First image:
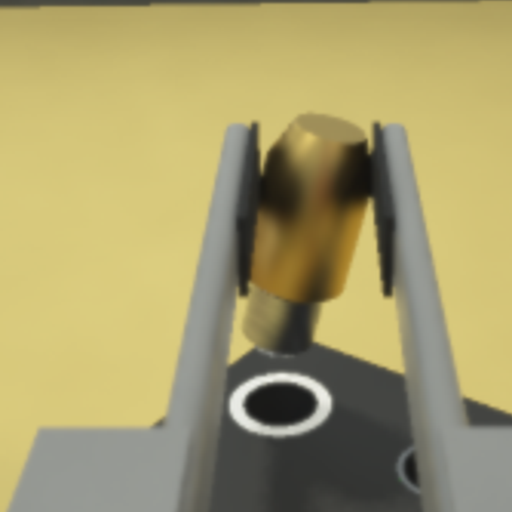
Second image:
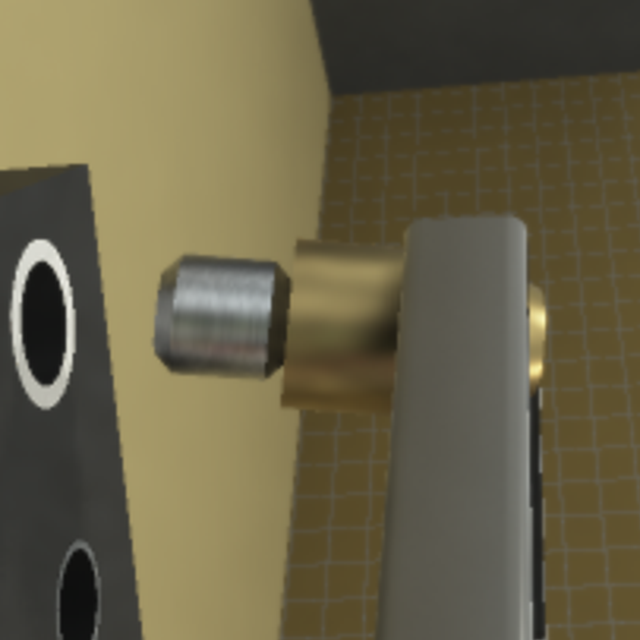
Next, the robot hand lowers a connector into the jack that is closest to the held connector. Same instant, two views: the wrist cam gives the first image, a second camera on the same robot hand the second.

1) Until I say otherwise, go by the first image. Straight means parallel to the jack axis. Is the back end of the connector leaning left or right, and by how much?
Right, 13.8°

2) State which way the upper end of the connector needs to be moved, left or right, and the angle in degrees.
Left, 13.8 degrees

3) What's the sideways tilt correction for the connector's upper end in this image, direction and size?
Left, 13.8°

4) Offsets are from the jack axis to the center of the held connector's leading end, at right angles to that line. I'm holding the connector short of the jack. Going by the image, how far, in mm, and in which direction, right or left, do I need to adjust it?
0.8 mm, right
